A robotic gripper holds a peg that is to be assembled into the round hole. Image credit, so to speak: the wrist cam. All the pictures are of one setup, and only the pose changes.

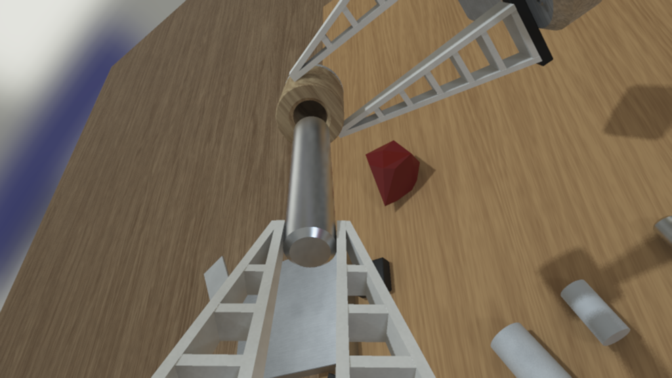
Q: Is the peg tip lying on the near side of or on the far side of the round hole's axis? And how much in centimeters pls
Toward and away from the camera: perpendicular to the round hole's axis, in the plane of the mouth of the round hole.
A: far side, 0.1 cm
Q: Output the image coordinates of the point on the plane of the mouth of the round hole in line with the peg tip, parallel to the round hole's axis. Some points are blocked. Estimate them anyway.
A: [313, 121]

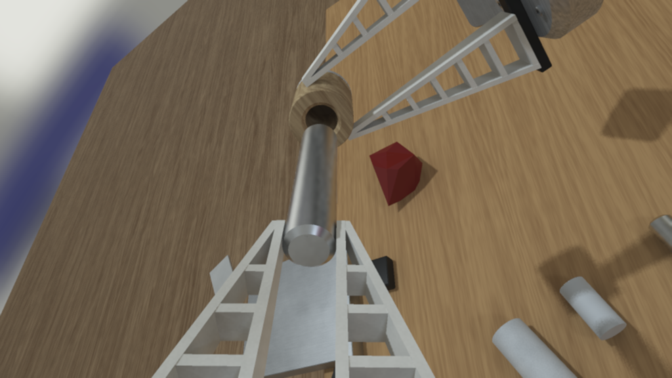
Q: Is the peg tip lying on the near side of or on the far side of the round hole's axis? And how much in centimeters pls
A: 0.0 cm
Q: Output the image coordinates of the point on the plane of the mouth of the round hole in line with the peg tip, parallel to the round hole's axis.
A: [321, 121]

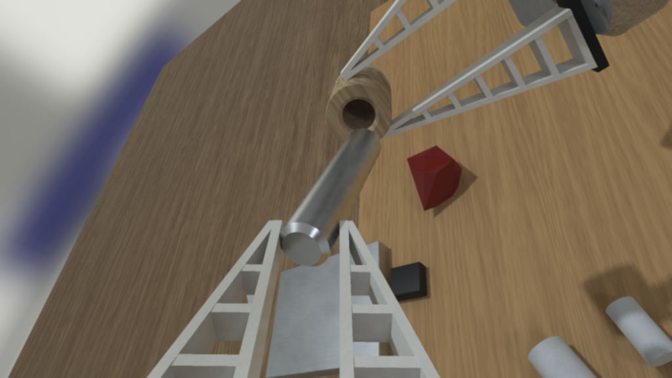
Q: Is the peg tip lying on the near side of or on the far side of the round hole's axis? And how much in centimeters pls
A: far side, 0.5 cm
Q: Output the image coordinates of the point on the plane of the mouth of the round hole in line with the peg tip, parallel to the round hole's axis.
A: [366, 126]

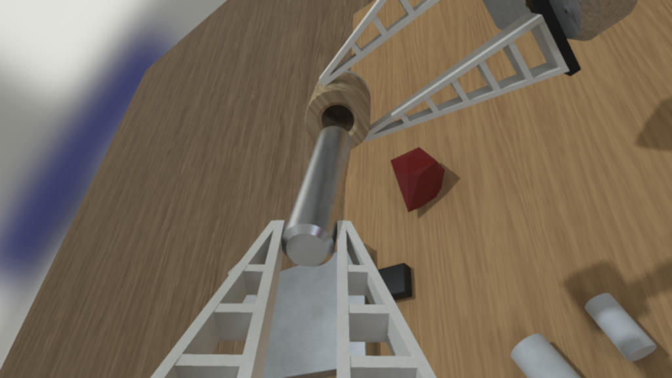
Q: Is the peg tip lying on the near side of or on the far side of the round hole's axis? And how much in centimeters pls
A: far side, 0.2 cm
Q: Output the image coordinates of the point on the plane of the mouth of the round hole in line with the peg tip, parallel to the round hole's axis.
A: [337, 126]

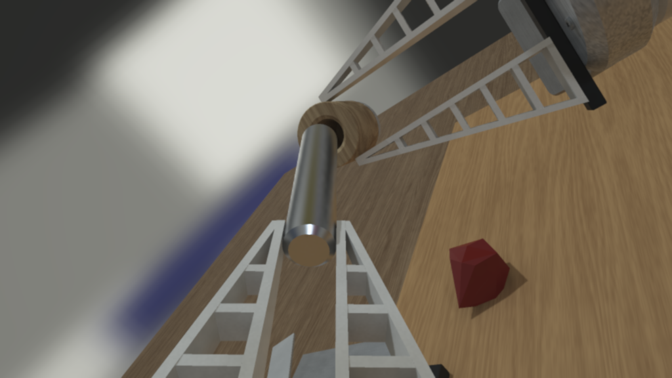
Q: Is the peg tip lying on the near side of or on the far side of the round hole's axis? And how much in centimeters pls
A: near side, 0.2 cm
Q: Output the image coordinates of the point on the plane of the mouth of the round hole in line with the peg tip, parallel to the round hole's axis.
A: [330, 136]

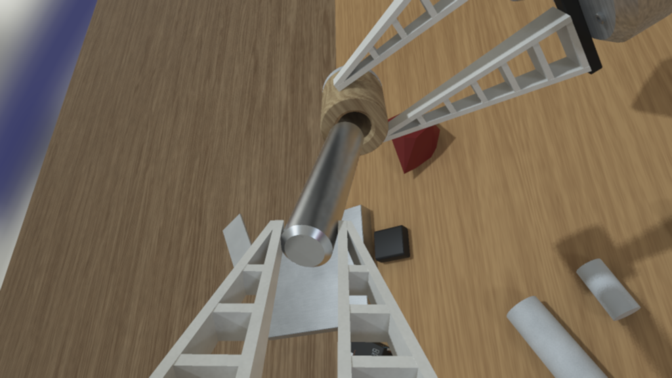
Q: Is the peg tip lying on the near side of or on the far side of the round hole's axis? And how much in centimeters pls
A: near side, 0.3 cm
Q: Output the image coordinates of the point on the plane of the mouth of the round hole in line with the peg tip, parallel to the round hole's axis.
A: [346, 123]

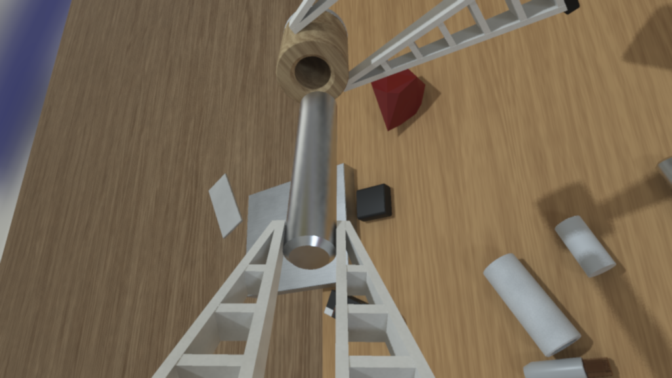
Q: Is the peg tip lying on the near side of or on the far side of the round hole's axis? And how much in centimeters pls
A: far side, 0.5 cm
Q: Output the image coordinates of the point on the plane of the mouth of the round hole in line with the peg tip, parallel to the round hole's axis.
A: [319, 86]

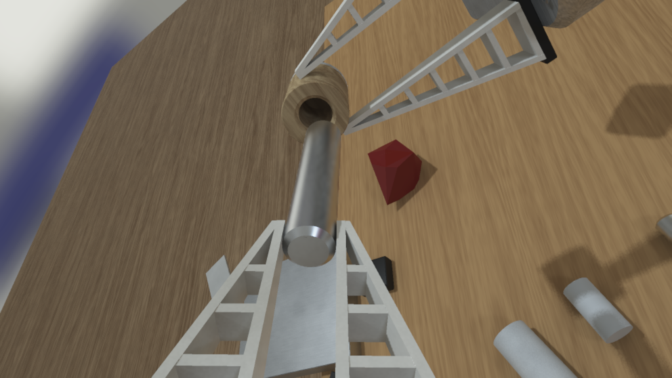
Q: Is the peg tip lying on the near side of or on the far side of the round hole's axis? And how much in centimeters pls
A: far side, 0.4 cm
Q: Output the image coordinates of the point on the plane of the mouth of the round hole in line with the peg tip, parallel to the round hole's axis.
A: [324, 124]
